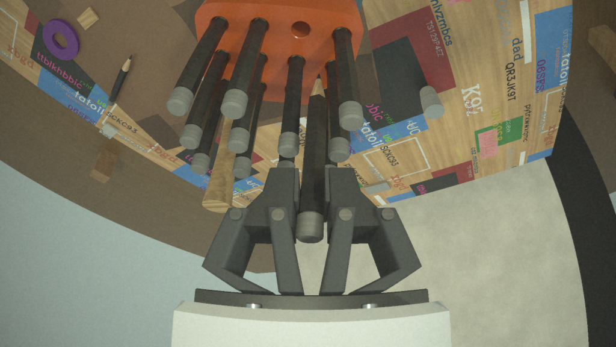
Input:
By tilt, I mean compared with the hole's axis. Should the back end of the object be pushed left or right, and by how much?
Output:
Right, 2°

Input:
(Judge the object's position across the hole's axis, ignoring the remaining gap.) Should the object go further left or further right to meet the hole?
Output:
left

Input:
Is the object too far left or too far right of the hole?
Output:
right

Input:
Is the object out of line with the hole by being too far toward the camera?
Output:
No

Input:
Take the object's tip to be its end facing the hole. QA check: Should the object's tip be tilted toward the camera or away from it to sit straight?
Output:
The tip should be tilted 2° toward the camera.

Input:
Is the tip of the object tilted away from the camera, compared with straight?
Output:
Yes
